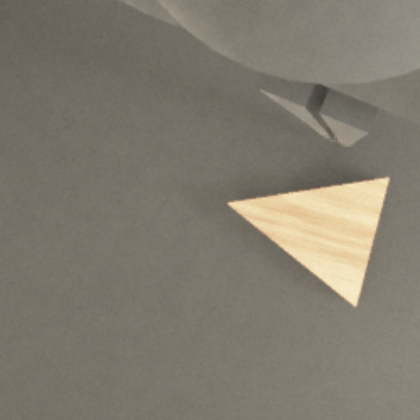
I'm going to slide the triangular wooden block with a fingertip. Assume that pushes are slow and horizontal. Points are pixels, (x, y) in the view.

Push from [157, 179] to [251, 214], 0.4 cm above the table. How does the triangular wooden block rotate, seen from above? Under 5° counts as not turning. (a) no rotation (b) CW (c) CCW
a
